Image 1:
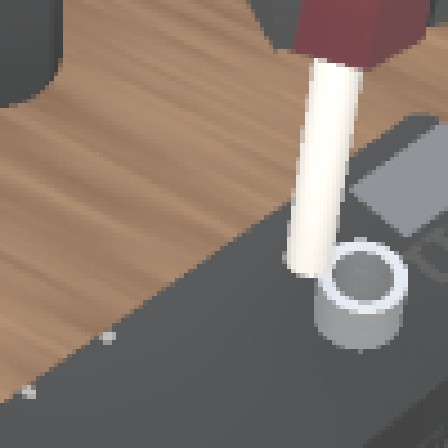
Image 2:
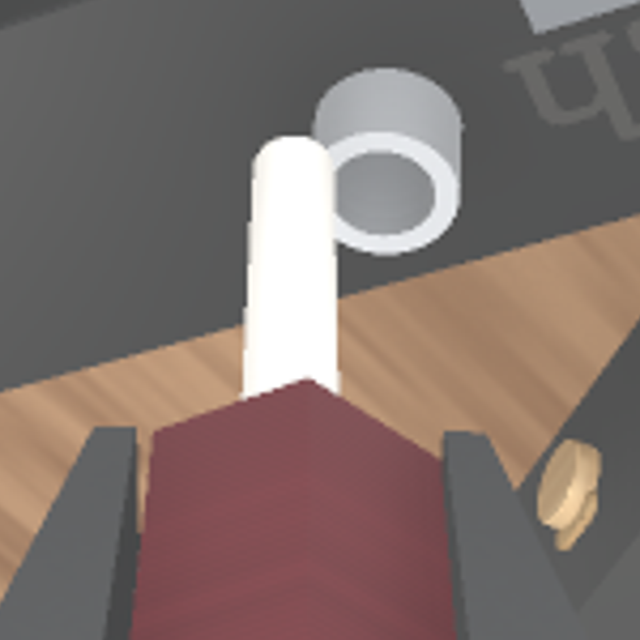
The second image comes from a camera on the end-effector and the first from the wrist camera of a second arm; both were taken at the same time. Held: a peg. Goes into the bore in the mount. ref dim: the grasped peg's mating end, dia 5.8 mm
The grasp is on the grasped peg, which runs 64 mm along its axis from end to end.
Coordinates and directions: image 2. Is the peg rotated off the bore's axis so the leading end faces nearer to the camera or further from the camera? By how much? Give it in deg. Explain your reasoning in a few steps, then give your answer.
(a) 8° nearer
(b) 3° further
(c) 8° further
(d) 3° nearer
If it were straight, the peg would be seen about 38° from end-on
It's seen about 30° from end-on
Its tail end leans 38 - 30 = 8° nearer to the camera, so its leading end points further from the camera
=> c
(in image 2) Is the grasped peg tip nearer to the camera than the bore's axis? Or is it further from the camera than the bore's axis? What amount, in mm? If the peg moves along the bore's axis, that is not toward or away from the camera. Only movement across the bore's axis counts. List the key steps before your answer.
Image 2: leading end at [293, 171], bore at [382, 194]
Image 1: leading end at [308, 260], bore at [363, 276]
Let g be the gap along the axis, d the offset away from image 2's camera, and s the offset to the right in image 2
s ≈ -6.6 mm
In image 2 it looks -1.1 mm out along the axis: 0.62 g + 0.79 d + 0.03 s = -1.1
In image 1 it looks 0.8 mm out along the axis: 0.6 g - 0.72 d + 0.33 s = 0.8
Solving: g = 1.9 mm, d = -2.6 mm
=> nearer, 2.6 mm
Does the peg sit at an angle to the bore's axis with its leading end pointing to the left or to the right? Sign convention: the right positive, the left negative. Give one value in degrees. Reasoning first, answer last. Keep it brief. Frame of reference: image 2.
Leading end at [293, 171]
30 mm back along its center line: [289, 424]
If it were straight, that would be at [249, 474]
The difference has a component of 34.5 px to the right
At about 16.76 px/mm, that's 34.5 / 16.76 = 2.1 mm
Its tail end leans asin(2.1 / 30) = 4° that way, so its leading end points to the left
=> -4
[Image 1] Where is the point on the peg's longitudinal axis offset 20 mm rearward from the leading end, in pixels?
[326, 139]
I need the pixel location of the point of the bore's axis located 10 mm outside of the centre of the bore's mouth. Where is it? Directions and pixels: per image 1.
[371, 227]
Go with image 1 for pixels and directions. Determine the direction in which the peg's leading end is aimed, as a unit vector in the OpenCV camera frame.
[-0.07, 0.78, 0.63]
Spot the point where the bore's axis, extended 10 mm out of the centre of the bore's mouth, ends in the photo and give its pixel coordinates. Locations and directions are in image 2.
[374, 283]
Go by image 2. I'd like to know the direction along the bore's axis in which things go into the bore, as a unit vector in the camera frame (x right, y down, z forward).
[0.09, -0.56, 0.83]
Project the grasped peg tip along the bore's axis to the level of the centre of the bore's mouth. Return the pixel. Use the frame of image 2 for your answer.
[295, 156]
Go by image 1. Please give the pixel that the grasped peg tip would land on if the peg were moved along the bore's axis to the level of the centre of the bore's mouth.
[307, 269]
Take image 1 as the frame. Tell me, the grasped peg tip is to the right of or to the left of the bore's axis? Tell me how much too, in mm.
left, 7.0 mm
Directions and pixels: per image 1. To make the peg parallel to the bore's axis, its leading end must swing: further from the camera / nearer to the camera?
further
